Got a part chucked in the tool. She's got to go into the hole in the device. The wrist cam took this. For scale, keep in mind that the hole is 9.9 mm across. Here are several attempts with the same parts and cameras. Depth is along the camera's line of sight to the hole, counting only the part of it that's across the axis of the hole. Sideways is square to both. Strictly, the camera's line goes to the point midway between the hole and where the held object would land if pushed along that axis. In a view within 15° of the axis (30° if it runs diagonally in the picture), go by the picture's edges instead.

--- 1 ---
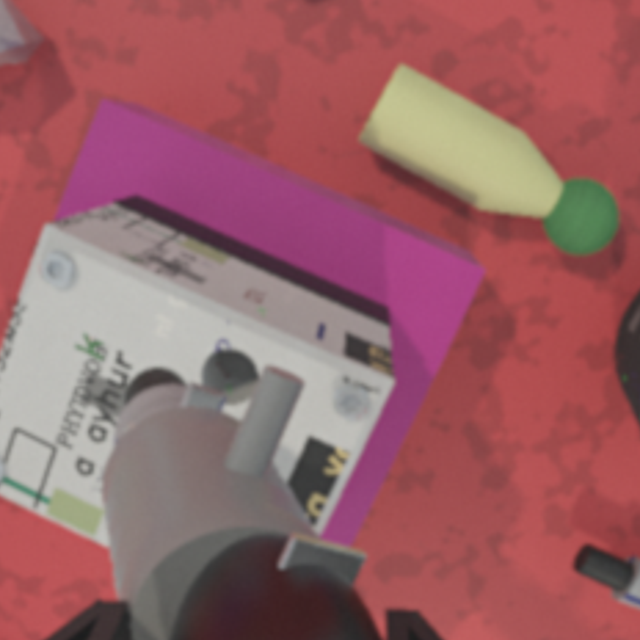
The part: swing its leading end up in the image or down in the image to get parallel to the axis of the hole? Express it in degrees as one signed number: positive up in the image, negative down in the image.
-2
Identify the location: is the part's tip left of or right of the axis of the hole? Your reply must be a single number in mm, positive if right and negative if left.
-7
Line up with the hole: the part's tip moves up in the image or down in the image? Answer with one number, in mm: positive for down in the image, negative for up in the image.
3
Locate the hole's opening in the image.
[229, 377]
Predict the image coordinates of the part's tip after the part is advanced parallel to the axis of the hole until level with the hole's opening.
[185, 361]
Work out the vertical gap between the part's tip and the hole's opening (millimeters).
21

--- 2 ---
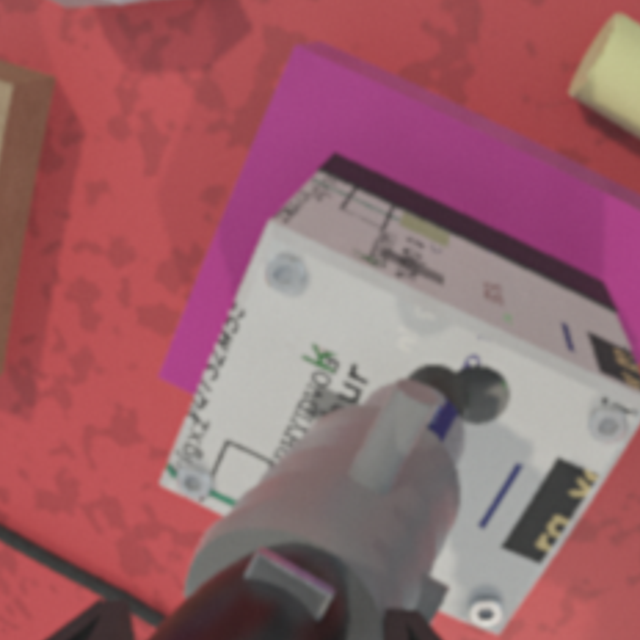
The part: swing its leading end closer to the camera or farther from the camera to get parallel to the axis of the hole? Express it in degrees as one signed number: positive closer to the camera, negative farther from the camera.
4
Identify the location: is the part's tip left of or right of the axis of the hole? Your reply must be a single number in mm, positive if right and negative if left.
-6
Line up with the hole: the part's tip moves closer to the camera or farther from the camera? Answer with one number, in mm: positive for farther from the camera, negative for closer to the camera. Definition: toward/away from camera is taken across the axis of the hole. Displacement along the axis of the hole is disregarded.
3
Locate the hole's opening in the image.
[477, 395]
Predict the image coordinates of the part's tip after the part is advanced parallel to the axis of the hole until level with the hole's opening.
[438, 375]
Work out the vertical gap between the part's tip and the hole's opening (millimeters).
7

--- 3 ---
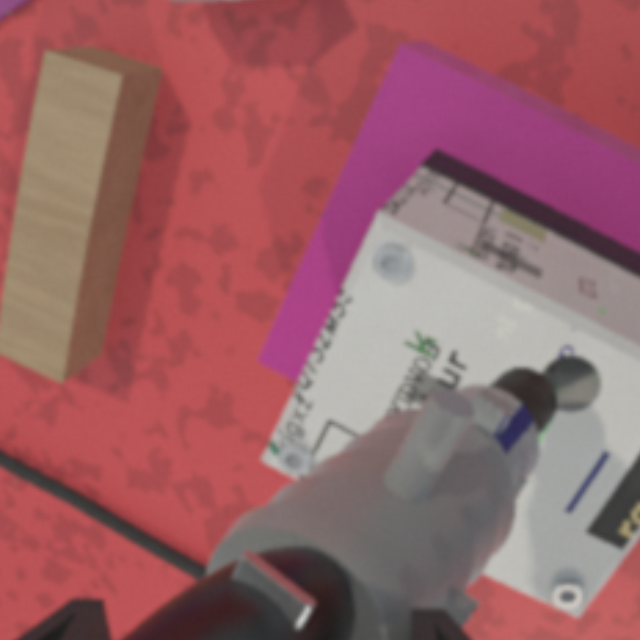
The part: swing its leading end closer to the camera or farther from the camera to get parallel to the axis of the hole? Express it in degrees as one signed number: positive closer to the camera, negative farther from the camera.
4
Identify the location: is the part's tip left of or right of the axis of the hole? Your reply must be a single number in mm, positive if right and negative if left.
-6
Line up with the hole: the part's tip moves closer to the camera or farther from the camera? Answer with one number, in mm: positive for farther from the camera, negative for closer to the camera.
5
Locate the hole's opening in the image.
[570, 384]
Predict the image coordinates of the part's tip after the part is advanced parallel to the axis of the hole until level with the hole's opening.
[531, 352]
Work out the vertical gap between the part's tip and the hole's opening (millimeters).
17

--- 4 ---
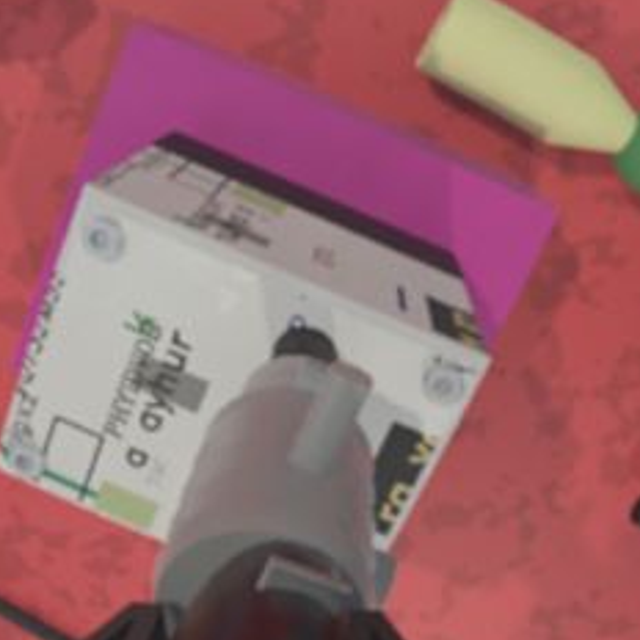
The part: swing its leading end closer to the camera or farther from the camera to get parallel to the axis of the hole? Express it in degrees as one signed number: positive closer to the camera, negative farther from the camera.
0
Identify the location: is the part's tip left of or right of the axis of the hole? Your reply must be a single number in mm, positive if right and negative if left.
0
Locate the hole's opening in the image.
[304, 358]
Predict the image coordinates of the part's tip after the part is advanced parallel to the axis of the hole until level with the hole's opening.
[304, 358]
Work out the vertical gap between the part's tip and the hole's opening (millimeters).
2

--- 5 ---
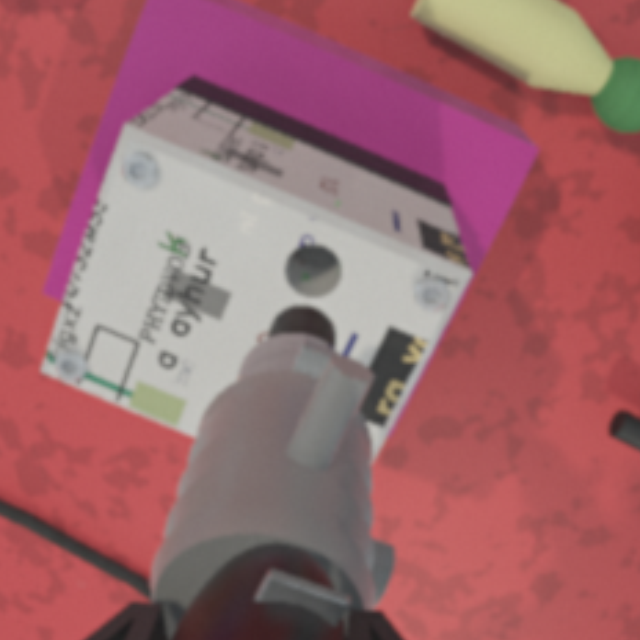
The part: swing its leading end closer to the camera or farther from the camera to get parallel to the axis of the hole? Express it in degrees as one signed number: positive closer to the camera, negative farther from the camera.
0
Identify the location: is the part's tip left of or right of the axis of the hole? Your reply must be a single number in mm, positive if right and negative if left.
0
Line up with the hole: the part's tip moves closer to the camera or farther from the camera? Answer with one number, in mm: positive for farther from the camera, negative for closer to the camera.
0
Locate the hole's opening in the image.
[313, 271]
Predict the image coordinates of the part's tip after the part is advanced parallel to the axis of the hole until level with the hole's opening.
[313, 271]
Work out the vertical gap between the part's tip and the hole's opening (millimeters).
27

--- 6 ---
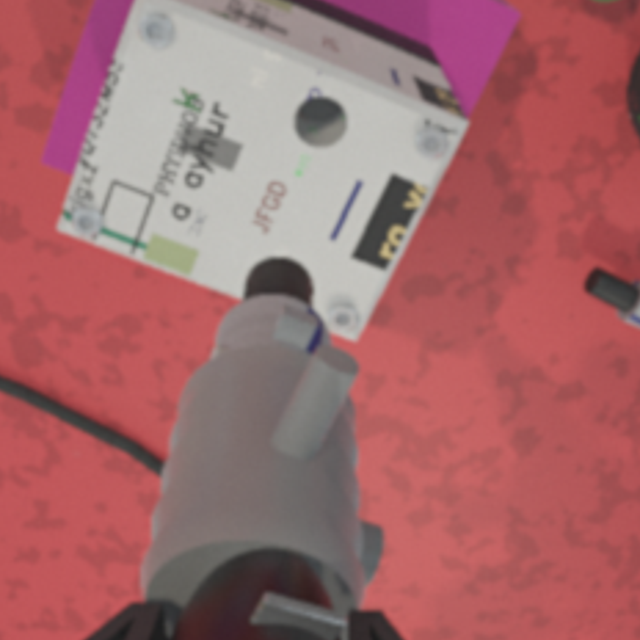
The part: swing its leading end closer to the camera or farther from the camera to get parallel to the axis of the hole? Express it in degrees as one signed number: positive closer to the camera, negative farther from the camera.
1
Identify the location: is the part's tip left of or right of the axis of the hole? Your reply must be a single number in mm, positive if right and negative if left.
-6
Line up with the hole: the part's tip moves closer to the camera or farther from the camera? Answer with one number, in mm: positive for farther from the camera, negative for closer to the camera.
-10
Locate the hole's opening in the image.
[320, 122]
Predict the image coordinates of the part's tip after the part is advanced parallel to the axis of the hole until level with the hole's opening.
[288, 171]
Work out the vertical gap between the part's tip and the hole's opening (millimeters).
45

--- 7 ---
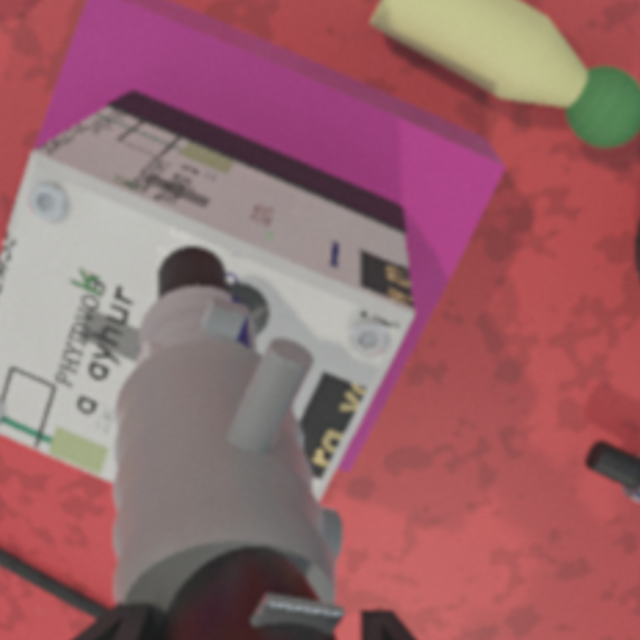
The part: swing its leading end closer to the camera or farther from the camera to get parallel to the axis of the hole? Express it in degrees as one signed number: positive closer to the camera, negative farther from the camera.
-3
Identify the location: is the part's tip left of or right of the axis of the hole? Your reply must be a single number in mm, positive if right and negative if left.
-8
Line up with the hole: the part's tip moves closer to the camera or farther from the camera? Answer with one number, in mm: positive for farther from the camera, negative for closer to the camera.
8
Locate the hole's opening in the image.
[238, 311]
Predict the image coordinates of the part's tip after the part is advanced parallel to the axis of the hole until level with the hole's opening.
[207, 246]
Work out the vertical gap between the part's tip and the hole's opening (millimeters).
13

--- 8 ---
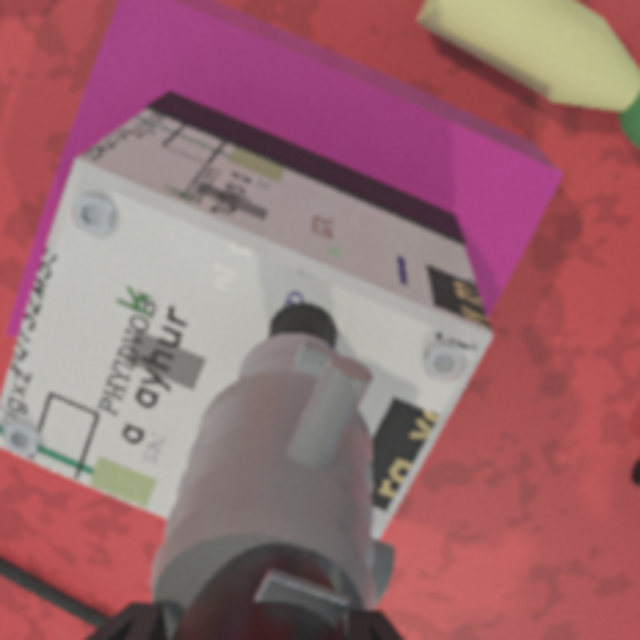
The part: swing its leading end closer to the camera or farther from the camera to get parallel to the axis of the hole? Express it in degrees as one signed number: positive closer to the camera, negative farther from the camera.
0
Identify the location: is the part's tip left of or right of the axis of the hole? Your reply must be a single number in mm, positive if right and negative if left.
0
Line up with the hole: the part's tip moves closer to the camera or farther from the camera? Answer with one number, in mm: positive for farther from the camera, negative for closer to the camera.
0
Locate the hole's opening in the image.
[302, 334]
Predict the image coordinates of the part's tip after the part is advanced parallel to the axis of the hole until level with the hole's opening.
[302, 334]
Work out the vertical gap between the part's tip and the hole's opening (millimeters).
0
